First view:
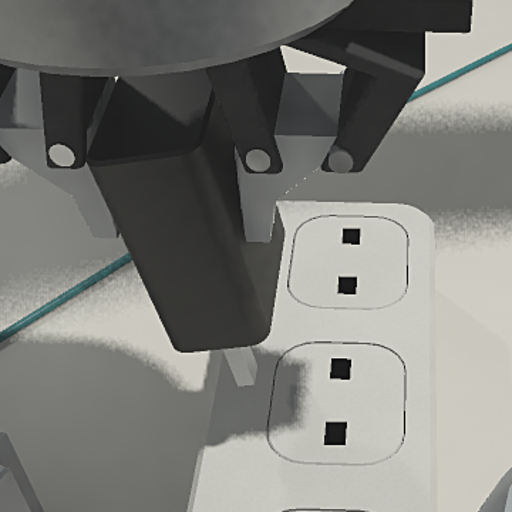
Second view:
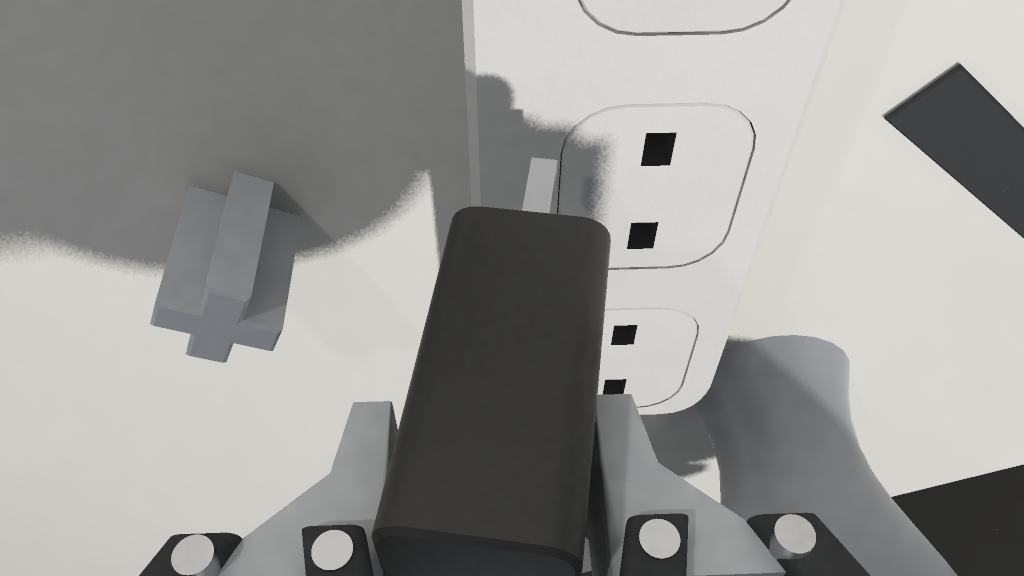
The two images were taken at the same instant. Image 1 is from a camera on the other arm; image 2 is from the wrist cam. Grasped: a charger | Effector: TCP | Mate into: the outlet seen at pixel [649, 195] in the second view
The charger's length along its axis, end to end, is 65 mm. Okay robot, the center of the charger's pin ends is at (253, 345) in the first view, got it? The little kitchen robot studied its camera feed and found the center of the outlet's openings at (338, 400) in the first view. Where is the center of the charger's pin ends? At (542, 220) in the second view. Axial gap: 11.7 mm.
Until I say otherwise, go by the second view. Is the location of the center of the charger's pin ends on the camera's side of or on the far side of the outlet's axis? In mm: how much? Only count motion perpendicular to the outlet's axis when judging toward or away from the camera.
10.1 mm to the camera's side
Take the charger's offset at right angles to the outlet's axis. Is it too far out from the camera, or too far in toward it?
Too far in toward the camera, 10.1 mm.
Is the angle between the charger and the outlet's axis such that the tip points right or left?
Right
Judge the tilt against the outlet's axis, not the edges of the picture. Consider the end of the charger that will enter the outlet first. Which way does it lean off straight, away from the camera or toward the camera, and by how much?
Away from the camera, 2°
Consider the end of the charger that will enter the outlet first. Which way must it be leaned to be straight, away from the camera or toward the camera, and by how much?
Toward the camera, 2°
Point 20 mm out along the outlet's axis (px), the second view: (666, 279)
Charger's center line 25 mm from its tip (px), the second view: (522, 341)
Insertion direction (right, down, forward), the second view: [-0.04, -0.78, 0.63]
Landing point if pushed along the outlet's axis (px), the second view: (538, 171)
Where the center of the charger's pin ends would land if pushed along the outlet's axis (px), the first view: (258, 379)
